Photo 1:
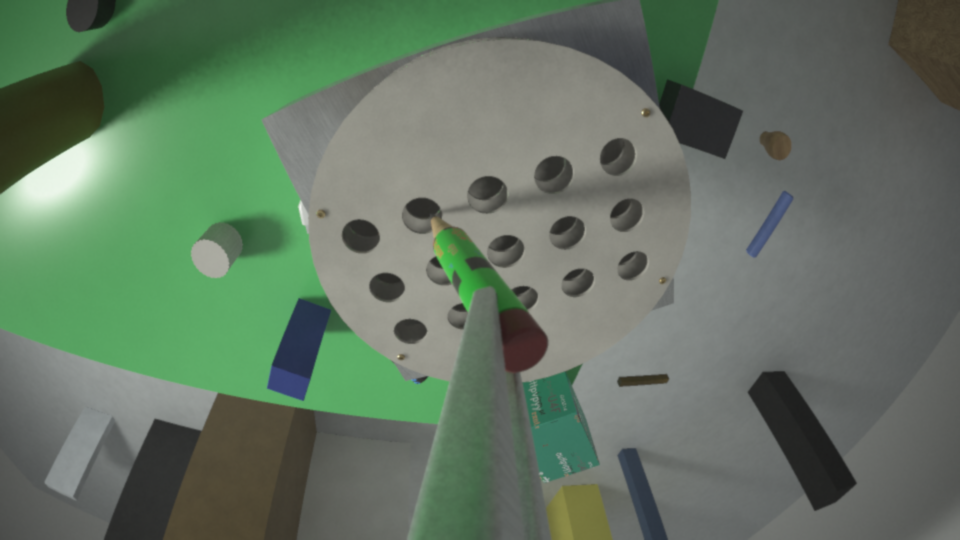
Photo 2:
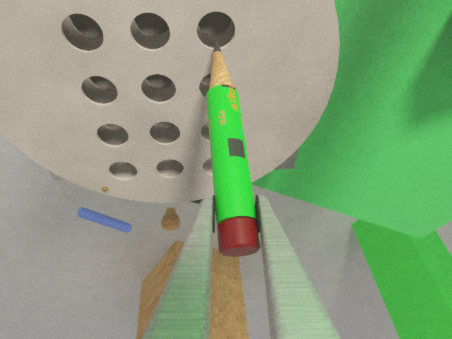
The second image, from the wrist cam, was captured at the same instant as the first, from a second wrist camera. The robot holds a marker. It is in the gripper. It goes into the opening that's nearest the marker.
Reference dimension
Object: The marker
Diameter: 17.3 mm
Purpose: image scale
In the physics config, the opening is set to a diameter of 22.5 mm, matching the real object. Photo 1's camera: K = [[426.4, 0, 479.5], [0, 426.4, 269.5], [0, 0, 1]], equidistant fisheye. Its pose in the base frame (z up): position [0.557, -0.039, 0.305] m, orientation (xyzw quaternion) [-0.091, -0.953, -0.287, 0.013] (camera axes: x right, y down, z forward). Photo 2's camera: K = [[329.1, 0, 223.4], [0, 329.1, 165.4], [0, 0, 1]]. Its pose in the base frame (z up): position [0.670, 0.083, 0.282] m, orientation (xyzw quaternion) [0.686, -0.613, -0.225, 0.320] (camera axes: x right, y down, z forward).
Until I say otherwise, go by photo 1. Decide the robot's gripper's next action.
Tilt the marker's rear end 14° left and 7° farther from the camera, pivoting on its leading end. Move the marker 5.0 mm left and 2.2 mm farther from the camera. Then push it straight in.
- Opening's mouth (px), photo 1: (422, 216)
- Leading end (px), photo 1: (431, 214)
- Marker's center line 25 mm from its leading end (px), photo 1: (442, 231)
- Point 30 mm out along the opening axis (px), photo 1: (419, 242)
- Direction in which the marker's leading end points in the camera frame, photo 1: [-0.32, -0.44, 0.84]
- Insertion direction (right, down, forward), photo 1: [-0.08, -0.55, 0.83]
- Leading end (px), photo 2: (216, 42)
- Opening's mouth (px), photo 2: (216, 31)
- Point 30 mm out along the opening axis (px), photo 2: (220, 56)
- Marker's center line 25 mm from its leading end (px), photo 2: (219, 73)
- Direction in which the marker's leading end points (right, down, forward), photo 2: [-0.09, -0.87, 0.48]
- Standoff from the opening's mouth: 2.2 mm
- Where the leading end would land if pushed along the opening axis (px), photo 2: (216, 40)
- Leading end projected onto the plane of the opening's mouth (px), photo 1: (431, 213)
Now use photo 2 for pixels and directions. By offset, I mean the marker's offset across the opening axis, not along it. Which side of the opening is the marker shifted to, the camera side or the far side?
The far side, 5.5 mm.
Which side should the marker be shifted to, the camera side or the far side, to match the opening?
The camera side, 5.5 mm.
